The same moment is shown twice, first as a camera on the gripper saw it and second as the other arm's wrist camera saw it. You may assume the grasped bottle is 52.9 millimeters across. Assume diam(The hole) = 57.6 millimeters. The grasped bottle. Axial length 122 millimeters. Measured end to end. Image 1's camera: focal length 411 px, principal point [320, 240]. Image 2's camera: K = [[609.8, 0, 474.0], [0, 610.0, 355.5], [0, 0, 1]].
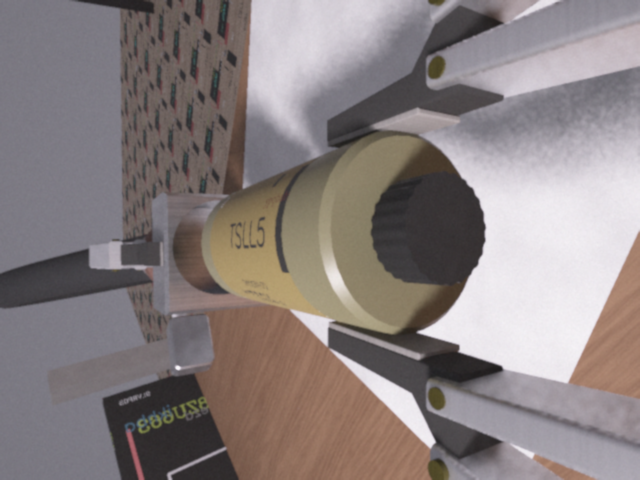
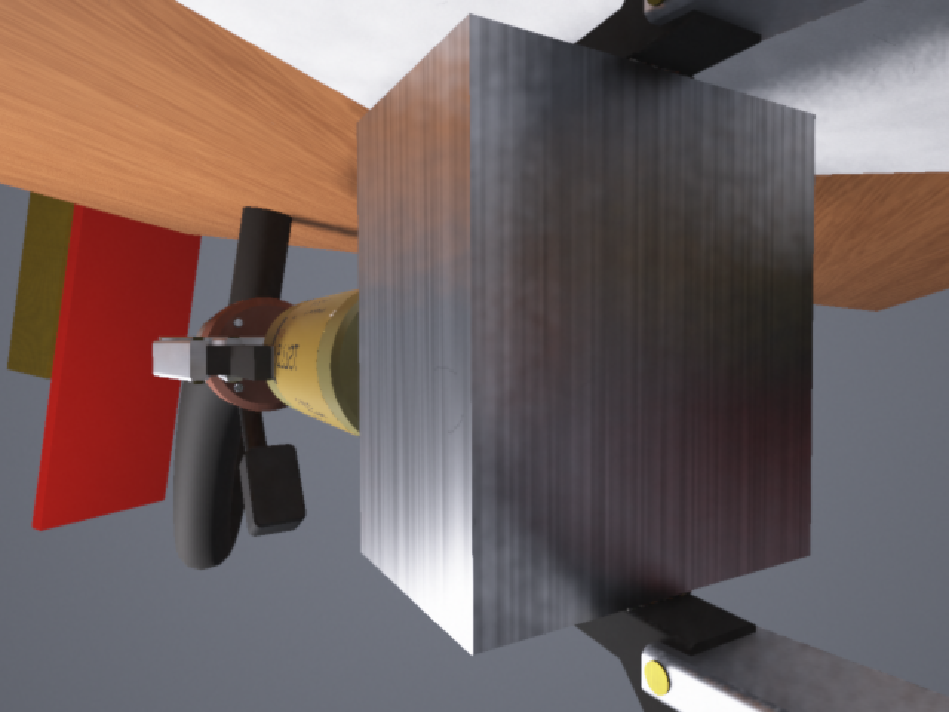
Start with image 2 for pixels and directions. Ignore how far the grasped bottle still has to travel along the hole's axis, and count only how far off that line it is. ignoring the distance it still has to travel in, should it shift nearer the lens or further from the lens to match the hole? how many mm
nearer the lens, 0.7 mm
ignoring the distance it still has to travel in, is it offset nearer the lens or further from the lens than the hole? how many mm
further from the lens, 0.7 mm
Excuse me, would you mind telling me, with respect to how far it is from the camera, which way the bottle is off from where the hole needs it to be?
Too far from the camera
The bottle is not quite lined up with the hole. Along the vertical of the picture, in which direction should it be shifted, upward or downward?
Upward
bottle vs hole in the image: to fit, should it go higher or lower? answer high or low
high
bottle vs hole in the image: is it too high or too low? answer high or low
low
